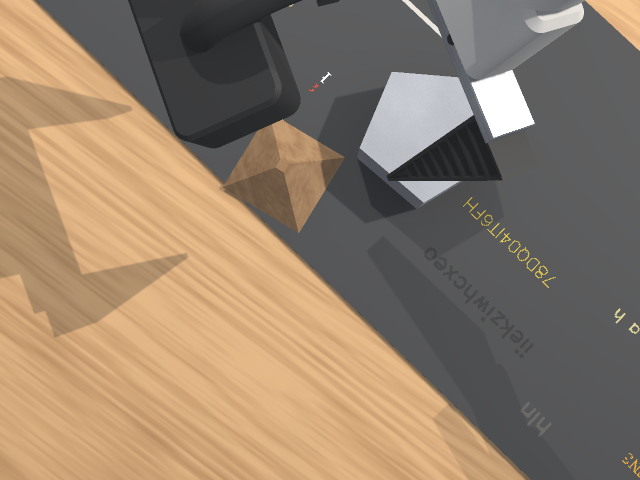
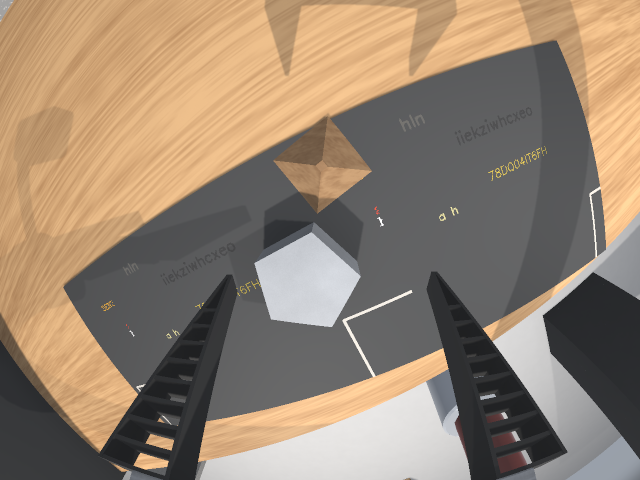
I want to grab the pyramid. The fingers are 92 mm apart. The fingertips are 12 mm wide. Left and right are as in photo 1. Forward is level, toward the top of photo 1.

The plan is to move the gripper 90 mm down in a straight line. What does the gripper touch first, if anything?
Nothing
